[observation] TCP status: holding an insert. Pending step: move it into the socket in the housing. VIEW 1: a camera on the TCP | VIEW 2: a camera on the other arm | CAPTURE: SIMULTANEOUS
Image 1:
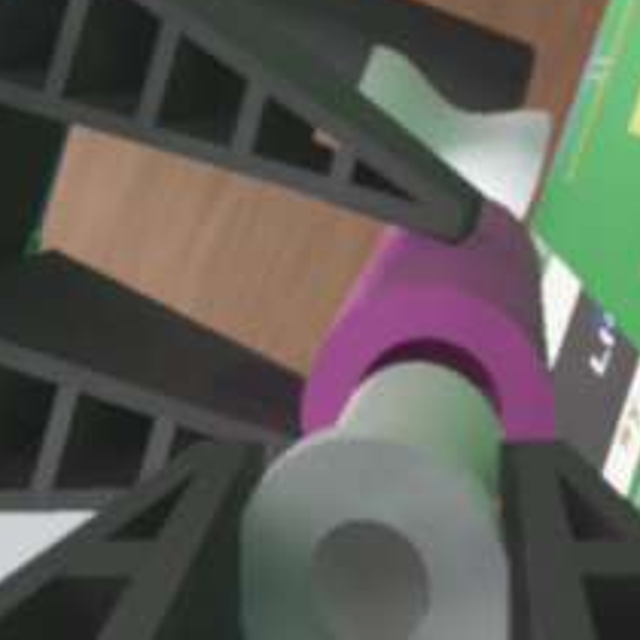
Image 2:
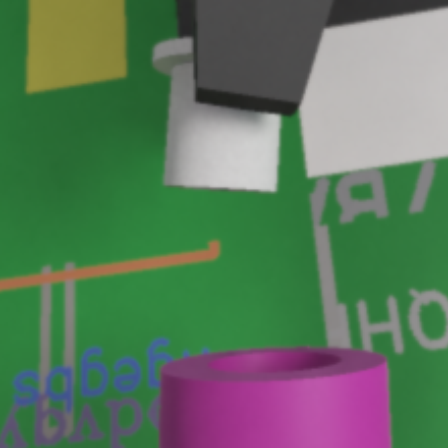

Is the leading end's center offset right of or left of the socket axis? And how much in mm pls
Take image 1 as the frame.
0.0 mm
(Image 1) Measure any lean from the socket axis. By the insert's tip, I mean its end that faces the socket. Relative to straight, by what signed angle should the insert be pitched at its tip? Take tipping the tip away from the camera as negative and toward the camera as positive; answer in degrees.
-4.1°
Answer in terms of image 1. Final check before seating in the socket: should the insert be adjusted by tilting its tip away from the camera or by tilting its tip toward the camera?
It should be adjusted by tilting its tip 4.1° away from the camera.
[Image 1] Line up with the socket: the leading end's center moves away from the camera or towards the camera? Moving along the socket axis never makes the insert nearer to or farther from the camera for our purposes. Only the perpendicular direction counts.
away
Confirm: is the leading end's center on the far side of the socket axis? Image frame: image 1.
no
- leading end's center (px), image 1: (420, 448)
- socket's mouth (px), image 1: (427, 416)
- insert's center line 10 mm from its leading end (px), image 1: (395, 514)
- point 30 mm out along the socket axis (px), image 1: (392, 581)
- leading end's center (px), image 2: (220, 189)
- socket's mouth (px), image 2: (275, 361)
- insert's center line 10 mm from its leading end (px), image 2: (225, 116)
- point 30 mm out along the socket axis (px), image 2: (272, 134)
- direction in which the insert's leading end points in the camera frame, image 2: [-0.05, 0.99, -0.11]
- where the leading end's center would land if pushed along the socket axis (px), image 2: (219, 363)
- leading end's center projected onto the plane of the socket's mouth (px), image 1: (441, 353)
